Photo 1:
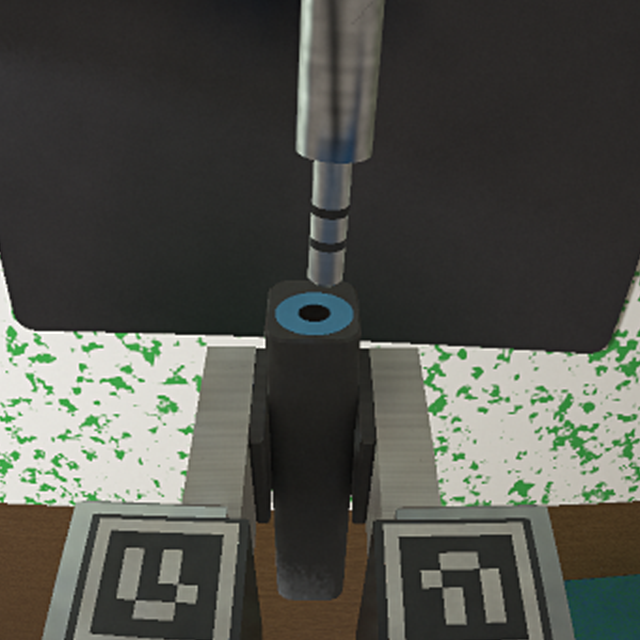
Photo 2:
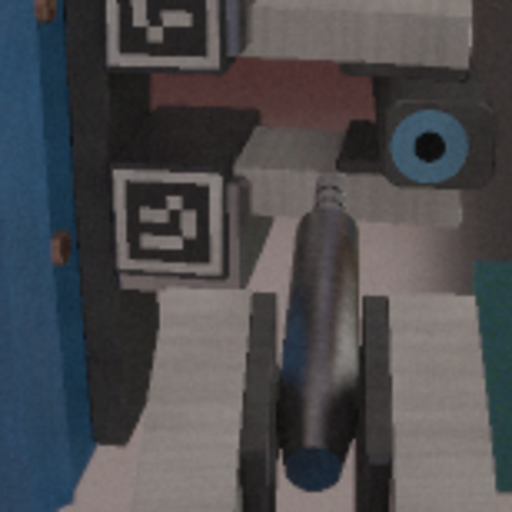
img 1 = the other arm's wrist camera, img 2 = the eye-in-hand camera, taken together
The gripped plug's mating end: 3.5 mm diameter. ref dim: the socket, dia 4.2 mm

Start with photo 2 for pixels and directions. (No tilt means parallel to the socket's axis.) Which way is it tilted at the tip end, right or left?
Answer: right
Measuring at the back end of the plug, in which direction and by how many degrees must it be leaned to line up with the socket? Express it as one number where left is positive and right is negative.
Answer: -2°
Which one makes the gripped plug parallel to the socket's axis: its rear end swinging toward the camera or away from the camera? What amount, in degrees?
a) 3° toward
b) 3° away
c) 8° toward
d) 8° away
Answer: a
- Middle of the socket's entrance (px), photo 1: [314, 313]
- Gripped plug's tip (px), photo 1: [324, 280]
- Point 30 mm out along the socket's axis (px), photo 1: [313, 76]
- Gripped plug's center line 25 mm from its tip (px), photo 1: [341, 31]
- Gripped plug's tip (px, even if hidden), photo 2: [330, 184]
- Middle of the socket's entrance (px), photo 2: [429, 147]
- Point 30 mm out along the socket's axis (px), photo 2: [451, 238]
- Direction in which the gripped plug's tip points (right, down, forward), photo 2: [0.06, -0.51, 0.86]
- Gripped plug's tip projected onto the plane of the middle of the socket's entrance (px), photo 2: [330, 151]
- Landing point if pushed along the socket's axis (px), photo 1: [323, 374]
